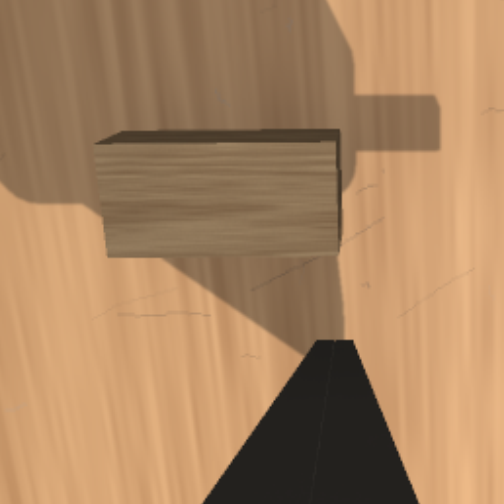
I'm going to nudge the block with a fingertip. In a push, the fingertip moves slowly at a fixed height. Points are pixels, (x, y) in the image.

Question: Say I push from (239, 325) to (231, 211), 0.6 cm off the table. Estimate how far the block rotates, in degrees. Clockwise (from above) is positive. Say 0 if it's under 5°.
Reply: 0
